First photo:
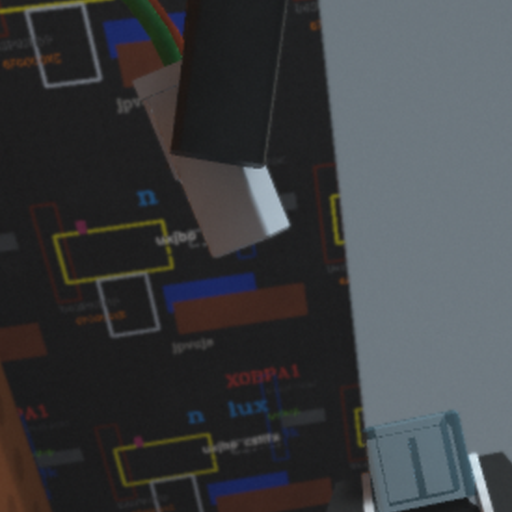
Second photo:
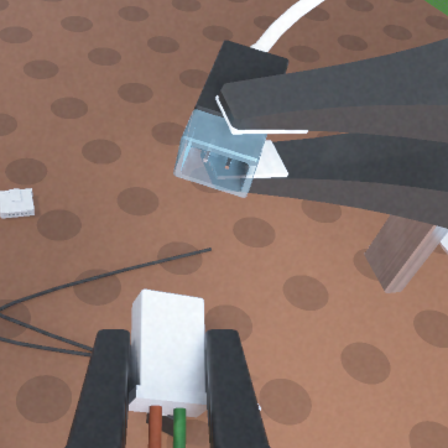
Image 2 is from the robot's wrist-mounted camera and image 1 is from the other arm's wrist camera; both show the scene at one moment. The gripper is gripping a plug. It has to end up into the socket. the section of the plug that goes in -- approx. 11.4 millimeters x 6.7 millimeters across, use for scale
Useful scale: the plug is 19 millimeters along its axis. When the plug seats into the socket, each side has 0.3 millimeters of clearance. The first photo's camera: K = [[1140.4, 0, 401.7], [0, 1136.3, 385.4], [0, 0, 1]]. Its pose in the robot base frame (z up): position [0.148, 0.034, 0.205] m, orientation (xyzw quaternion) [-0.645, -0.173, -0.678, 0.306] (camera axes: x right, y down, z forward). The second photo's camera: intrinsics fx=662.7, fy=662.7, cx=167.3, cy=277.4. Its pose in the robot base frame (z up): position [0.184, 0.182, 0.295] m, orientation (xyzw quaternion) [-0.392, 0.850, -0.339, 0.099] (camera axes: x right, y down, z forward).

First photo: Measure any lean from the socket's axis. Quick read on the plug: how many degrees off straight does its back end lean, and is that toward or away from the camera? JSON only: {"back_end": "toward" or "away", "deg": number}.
{"back_end": "toward", "deg": 18}

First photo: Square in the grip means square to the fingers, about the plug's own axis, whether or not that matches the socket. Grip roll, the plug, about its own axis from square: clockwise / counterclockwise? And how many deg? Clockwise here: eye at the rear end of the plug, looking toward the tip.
Clockwise, 19°

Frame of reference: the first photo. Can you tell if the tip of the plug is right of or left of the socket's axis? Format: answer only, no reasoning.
Left

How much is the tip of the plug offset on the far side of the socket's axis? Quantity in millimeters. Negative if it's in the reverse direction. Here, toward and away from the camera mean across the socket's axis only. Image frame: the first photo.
0.5

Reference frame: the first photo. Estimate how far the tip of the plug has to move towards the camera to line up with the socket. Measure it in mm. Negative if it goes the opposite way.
0.5

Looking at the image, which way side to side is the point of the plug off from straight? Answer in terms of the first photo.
Right

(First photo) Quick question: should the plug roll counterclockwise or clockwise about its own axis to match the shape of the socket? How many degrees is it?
Counterclockwise, 12°

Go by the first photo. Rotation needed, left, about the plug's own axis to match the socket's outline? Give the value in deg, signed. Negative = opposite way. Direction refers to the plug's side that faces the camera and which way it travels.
-12

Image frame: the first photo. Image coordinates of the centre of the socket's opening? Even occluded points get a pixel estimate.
x=408, y=425

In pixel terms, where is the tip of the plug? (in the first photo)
x=253, y=242

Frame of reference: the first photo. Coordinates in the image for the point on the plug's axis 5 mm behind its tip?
x=235, y=199

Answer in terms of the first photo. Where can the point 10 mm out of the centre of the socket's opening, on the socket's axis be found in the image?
x=389, y=334

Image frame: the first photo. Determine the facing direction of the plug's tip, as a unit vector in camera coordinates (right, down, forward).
[0.36, 0.92, 0.18]

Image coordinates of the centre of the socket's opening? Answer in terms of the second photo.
x=214, y=169

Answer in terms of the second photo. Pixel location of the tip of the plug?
x=167, y=300

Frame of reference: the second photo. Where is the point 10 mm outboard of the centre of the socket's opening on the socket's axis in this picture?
x=201, y=204

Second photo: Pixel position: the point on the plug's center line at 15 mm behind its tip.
x=167, y=382

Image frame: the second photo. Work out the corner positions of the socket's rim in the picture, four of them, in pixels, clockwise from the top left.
x=186, y=144, x=250, y=164, x=240, y=193, x=179, y=173

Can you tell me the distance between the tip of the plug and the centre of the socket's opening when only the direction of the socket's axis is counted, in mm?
22.8 mm

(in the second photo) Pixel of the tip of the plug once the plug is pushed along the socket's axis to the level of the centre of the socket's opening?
x=199, y=214

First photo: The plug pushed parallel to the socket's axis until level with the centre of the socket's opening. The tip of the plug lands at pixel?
x=293, y=449
